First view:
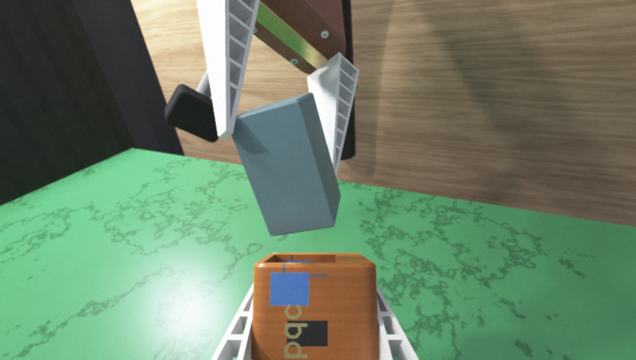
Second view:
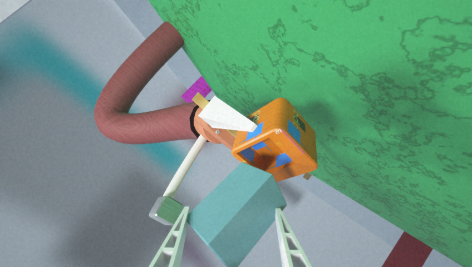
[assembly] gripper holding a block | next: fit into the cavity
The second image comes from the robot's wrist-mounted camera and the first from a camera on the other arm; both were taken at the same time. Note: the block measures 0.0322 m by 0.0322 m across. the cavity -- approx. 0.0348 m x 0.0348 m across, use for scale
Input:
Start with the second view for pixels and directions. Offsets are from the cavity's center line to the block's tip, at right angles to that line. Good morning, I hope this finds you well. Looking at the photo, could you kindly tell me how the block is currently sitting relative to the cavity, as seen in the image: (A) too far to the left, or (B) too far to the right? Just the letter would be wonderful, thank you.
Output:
B

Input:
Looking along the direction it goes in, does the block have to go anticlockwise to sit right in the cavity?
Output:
Yes

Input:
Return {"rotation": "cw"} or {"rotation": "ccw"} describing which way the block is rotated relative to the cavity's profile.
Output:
{"rotation": "cw"}

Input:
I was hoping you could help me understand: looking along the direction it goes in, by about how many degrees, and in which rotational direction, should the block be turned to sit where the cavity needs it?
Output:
14.4° counterclockwise

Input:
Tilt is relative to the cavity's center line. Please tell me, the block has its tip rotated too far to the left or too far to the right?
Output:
Too far to the right.

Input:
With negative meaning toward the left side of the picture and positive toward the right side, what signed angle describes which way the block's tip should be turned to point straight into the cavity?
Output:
-31.7°

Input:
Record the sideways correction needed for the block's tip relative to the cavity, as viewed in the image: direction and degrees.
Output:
Left, 31.7°

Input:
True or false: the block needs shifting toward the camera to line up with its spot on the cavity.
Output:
True

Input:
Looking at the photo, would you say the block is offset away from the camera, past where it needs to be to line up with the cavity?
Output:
Yes

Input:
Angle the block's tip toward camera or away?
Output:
away
